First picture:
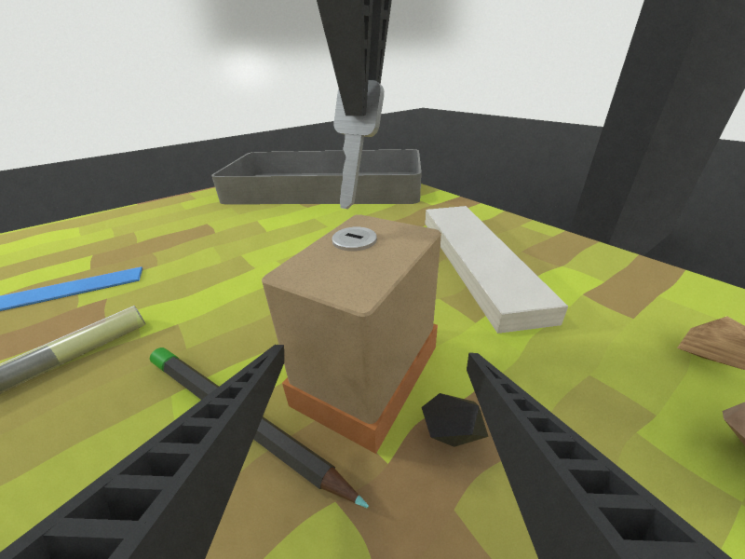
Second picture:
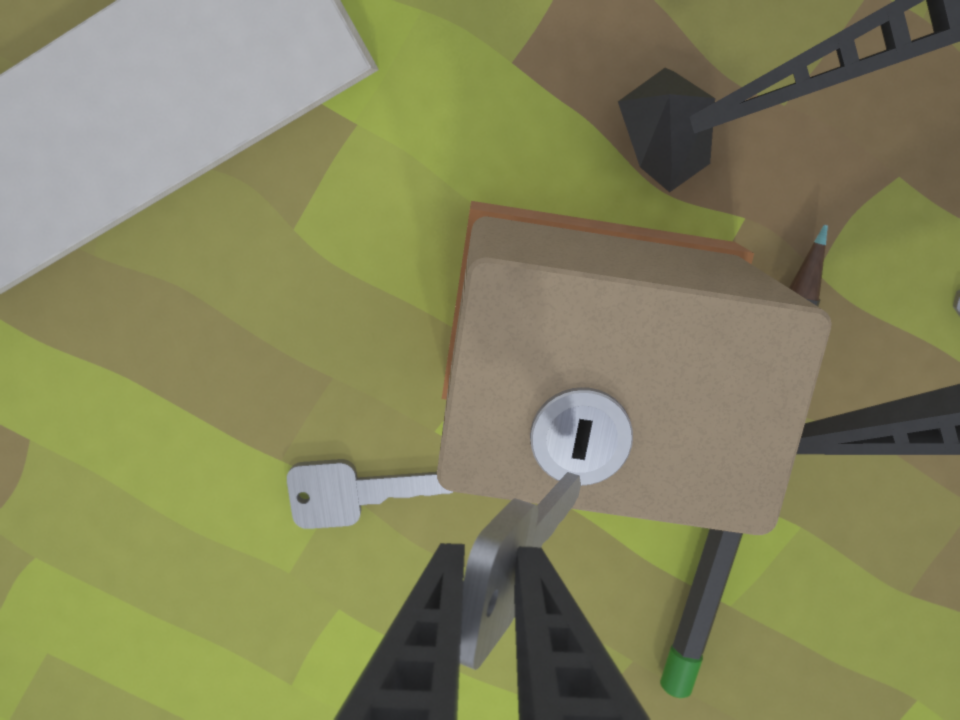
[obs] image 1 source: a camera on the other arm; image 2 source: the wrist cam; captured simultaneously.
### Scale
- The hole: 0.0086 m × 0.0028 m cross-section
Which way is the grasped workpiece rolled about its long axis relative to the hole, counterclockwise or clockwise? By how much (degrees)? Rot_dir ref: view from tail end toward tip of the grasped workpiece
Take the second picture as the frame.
1° clockwise
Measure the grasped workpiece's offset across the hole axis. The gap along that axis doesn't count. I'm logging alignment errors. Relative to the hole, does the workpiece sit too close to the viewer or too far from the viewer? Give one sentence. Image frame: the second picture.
It sits too far from the viewer.
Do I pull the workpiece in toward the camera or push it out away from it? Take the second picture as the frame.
Pull it in toward the camera, 4 mm.
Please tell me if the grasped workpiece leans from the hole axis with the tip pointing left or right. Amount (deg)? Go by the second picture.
20° right
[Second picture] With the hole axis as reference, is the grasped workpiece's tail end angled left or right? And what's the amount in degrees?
20° left
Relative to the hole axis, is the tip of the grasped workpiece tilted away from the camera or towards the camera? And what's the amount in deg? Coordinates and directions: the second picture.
10° away
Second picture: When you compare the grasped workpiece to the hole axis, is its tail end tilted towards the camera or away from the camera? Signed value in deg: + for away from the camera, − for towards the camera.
-10
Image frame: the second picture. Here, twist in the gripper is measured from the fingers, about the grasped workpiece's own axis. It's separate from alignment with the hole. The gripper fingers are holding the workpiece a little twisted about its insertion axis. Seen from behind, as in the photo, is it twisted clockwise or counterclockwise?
Clockwise
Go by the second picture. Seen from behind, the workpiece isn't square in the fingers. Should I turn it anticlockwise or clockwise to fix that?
anticlockwise
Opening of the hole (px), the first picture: [354, 236]
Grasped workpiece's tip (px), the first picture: [344, 208]
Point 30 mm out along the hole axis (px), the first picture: [349, 168]
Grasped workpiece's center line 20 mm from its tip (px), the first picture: [350, 161]
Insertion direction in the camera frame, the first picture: [0.04, 0.83, 0.56]
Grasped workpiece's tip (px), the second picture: [573, 488]
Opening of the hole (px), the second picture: [582, 439]
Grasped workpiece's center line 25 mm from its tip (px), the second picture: [531, 539]
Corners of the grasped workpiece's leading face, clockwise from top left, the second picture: [569, 480], [581, 484], [578, 496], [566, 492]
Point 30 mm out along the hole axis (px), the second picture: [601, 507]
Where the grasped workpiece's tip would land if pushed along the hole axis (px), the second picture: [568, 463]
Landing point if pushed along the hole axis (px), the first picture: [346, 232]
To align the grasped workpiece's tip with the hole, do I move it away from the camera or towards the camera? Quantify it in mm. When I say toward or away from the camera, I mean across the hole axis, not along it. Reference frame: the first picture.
5 mm towards
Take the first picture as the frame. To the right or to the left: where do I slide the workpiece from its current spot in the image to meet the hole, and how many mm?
To the right, 3 mm
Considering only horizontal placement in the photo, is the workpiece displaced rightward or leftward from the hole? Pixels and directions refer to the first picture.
It's displaced leftward.
